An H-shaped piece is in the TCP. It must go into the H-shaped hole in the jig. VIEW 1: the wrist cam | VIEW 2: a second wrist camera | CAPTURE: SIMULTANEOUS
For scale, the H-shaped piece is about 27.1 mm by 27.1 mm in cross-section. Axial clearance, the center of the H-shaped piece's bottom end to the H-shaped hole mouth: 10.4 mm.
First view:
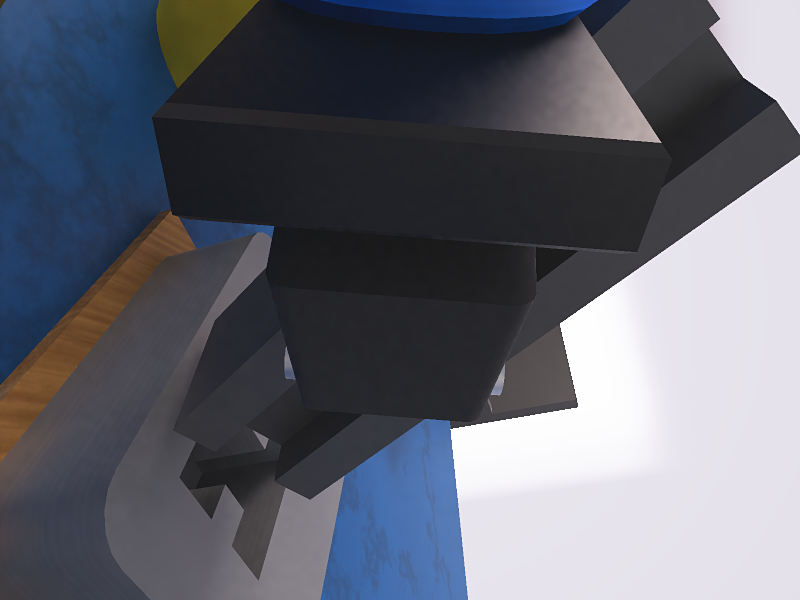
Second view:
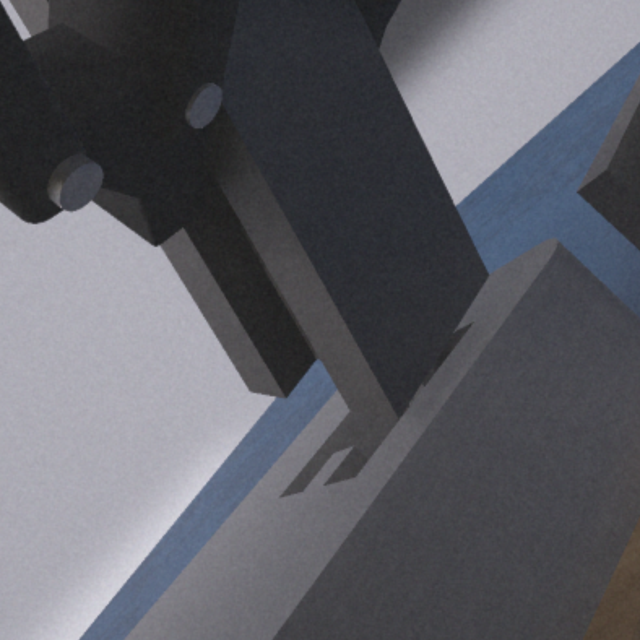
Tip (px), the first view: (260, 406)
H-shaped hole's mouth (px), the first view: (246, 465)
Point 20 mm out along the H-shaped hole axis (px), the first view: (338, 450)
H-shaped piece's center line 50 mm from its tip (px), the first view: (457, 235)
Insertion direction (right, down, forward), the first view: [-0.95, 0.21, 0.23]
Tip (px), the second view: (367, 334)
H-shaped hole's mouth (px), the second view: (373, 412)
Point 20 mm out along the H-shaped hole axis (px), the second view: (284, 317)
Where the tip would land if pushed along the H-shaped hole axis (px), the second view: (420, 390)
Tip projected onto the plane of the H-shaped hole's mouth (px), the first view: (210, 415)
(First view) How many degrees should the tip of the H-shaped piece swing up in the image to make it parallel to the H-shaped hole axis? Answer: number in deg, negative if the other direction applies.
21.4
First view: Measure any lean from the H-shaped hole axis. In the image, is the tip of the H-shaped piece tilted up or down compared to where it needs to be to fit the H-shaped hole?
down
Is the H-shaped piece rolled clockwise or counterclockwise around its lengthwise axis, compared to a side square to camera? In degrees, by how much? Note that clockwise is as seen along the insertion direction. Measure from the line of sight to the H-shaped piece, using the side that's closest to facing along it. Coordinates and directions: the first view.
Counterclockwise, 26.4 deg
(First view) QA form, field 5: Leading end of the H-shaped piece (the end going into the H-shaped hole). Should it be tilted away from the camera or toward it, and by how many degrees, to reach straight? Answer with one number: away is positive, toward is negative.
-19.9°
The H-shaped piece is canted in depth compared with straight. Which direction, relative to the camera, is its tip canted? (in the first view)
Away from the camera
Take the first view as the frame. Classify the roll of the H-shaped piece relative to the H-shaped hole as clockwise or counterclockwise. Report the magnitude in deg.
Counterclockwise, 5.4 deg
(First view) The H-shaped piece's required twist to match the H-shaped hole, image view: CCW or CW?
CW
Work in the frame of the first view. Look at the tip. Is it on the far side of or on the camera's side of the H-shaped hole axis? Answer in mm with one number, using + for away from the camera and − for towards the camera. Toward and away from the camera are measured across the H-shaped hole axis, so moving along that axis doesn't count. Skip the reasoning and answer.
-10.5
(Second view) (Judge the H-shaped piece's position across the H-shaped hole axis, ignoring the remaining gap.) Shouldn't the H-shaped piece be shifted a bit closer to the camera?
No
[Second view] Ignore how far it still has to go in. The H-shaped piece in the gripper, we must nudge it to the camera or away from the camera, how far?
Away from the camera, 13.0 mm.
